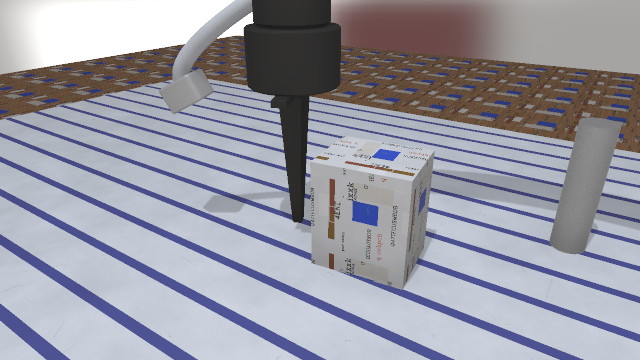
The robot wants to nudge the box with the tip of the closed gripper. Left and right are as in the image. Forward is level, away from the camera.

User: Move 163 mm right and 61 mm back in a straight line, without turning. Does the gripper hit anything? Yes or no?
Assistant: Yes
